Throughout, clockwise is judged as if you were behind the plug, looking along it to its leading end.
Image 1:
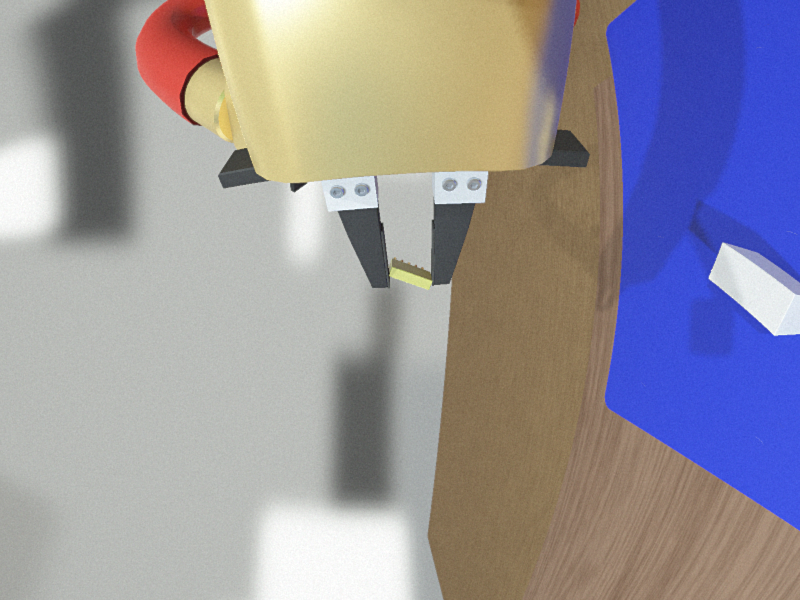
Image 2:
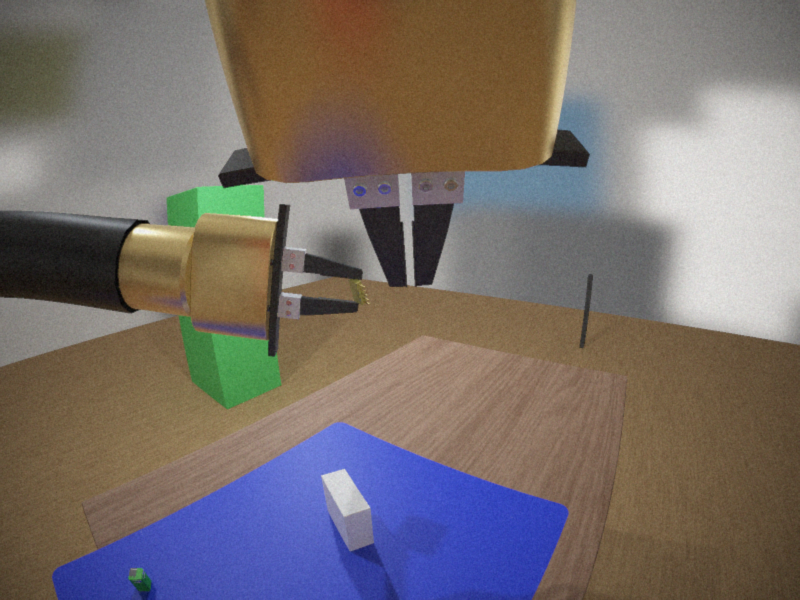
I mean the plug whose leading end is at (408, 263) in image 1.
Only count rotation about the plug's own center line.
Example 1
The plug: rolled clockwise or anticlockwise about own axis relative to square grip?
clockwise
